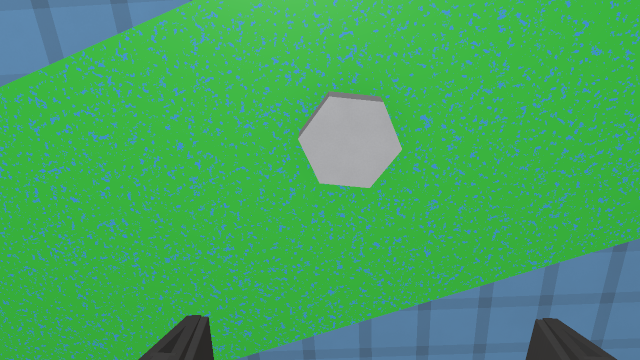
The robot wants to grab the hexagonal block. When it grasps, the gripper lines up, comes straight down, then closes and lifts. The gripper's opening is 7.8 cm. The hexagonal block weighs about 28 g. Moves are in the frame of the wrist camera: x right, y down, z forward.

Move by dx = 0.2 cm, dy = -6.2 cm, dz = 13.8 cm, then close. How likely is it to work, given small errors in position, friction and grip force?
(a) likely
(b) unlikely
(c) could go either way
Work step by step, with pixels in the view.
Open fingertips: (277, 141) and (413, 142)
Their height above the table: 0.7 cm
Way in: clear.
The fingers overlap it by 0.8 cm from their tips.
Width at the pads: 5.7 cm
Once gripped, the pads press on it head-on.
Weight: about 28 g
Center of mass: (349, 140), 0.1 cm horizontally from the middle of where it's gripped
The pads can hold that.
Answer: a

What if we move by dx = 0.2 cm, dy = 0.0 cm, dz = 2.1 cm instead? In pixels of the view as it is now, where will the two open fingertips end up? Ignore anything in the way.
(236, 313) and (499, 315)

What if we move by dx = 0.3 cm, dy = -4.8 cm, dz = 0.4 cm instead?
(229, 146) and (533, 147)

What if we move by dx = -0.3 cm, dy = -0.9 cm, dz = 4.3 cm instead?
(234, 268) and (457, 270)
